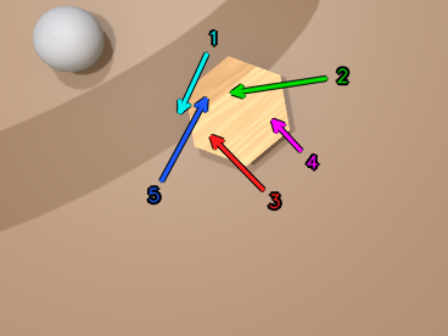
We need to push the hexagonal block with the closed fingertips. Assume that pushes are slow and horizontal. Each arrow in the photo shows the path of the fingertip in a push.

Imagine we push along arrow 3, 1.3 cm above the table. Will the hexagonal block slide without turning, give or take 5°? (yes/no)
no
